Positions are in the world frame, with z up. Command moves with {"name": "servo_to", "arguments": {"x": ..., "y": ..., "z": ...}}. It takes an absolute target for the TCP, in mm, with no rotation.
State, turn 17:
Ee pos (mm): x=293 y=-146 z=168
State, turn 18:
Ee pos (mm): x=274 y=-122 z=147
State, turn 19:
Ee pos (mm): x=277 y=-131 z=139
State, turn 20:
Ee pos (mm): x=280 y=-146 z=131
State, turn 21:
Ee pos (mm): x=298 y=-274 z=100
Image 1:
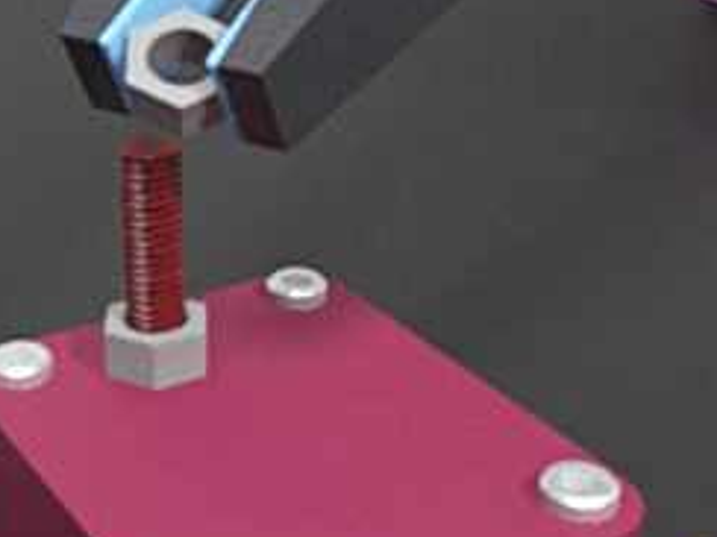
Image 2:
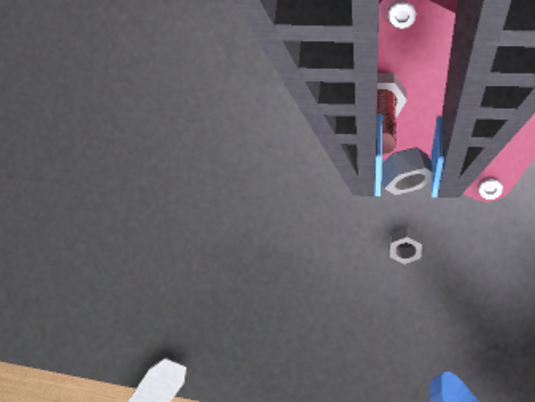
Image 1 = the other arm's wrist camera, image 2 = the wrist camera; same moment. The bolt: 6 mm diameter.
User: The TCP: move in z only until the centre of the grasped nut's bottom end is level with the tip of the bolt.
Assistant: {"name": "servo_to", "arguments": {"x": 298, "y": -274, "z": 94}}
